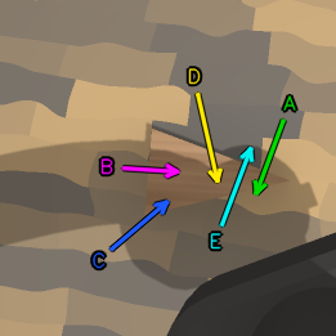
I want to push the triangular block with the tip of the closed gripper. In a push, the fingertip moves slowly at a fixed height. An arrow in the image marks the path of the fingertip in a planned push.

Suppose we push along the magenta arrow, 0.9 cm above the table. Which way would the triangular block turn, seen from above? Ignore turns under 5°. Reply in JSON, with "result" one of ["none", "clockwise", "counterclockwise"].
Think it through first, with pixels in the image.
The push goes from (123, 168) to (177, 171).
In the image, it goes mostly right.
The center of mass is at (198, 174).
The push's line passes through the center of mass.
Pushing right, through the center of mass, slides it with almost no turn.
Answer: {"result": "none"}
